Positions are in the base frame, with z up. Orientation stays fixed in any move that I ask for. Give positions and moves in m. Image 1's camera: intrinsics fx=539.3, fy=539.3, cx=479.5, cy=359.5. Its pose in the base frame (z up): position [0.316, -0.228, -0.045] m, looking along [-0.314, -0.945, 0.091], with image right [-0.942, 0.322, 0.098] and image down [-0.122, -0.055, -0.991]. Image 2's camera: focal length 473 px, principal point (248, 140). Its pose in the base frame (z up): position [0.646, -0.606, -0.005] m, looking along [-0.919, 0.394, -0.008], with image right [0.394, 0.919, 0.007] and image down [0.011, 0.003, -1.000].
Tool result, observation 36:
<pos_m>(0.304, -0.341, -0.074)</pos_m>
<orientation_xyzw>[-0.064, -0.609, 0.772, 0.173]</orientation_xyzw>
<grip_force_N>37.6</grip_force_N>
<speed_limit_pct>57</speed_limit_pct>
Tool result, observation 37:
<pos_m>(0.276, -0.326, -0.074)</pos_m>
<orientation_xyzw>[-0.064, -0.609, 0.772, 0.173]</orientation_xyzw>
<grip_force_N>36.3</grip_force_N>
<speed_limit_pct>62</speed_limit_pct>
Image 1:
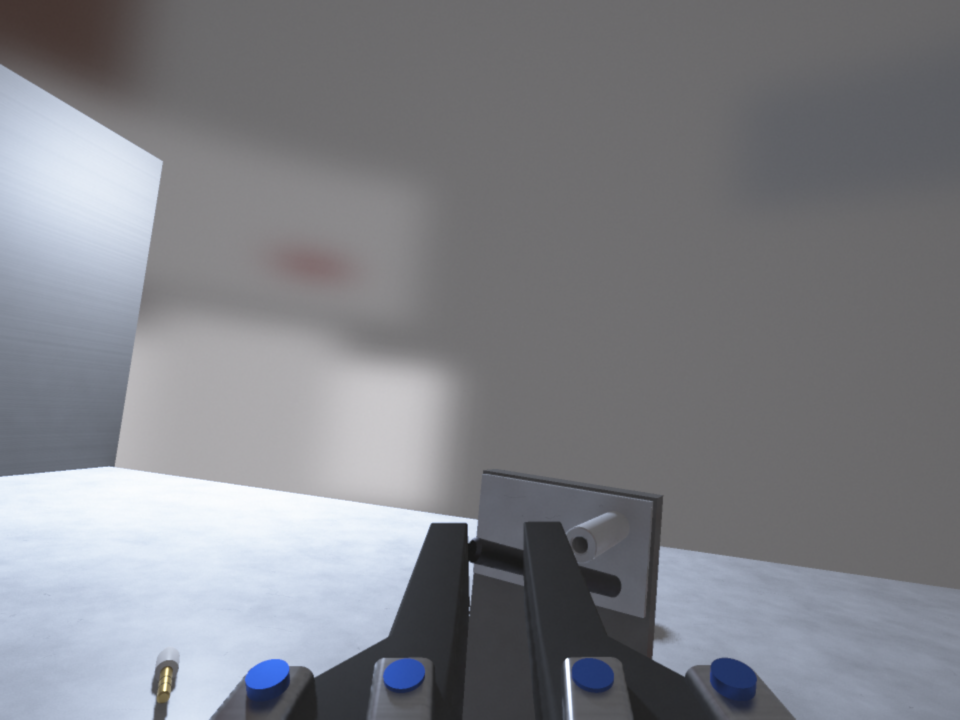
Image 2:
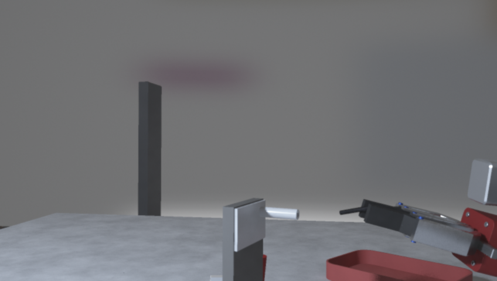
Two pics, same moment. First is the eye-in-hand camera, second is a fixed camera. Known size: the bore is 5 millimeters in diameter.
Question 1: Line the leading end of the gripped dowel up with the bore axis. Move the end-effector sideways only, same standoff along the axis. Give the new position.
(0.290, -0.341, -0.076)
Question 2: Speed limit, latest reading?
62%
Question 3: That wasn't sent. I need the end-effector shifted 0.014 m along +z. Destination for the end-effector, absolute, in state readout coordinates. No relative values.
(0.276, -0.326, -0.060)
